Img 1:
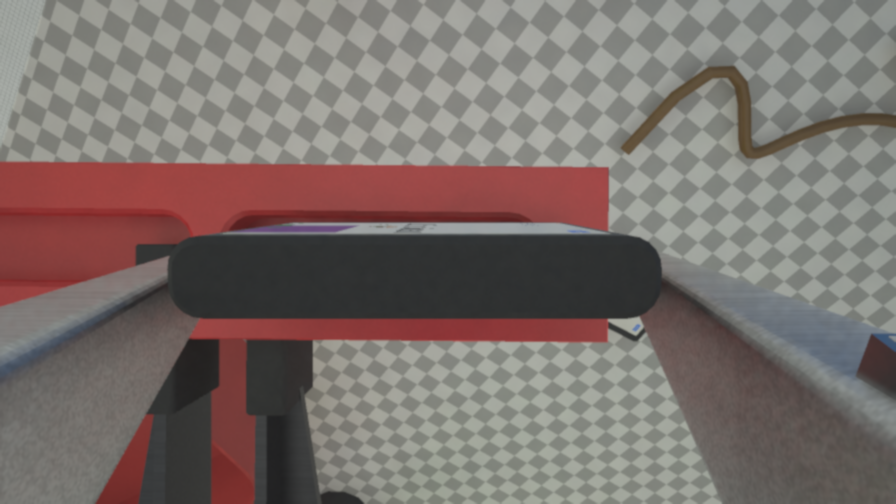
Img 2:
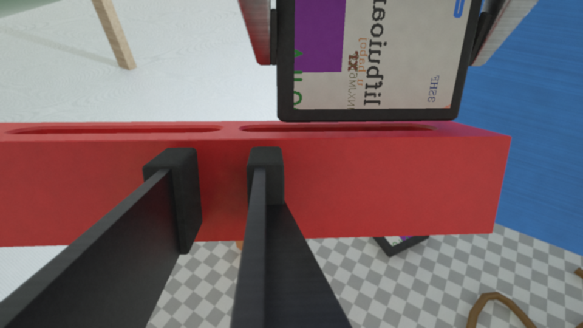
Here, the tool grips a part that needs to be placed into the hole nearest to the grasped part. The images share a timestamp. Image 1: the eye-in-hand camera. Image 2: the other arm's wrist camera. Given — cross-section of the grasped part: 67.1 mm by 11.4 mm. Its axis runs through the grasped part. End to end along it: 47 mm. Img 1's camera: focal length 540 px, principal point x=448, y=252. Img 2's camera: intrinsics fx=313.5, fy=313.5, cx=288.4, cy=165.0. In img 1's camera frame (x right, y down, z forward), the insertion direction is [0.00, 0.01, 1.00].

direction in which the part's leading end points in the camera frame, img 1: [0.00, -0.09, 1.00]
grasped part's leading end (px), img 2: x=366, y=118
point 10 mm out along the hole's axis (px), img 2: x=339, y=99
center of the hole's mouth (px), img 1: x=380, y=250

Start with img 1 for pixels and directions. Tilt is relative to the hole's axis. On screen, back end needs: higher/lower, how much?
Higher, 6°

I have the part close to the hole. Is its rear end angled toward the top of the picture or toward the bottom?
Bottom
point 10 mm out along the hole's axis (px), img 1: x=374, y=249

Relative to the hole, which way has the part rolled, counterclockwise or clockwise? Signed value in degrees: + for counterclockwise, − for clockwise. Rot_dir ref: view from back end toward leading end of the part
1
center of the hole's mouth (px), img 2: x=338, y=127
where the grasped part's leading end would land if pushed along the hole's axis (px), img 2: x=366, y=126

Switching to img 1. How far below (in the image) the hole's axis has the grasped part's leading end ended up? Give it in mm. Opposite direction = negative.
0
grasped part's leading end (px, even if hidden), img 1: x=427, y=248
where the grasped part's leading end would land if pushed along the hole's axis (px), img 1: x=428, y=248
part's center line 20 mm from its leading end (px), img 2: x=372, y=62
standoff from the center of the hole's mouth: 3 mm
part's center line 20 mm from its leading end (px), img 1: x=423, y=257

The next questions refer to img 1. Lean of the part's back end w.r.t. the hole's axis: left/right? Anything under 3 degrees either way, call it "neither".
neither

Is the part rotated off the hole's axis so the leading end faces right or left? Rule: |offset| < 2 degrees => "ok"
ok

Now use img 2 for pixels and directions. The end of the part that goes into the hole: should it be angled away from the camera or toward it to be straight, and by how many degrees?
Toward the camera, 6°

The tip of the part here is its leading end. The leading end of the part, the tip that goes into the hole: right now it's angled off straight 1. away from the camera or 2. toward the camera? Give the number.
1
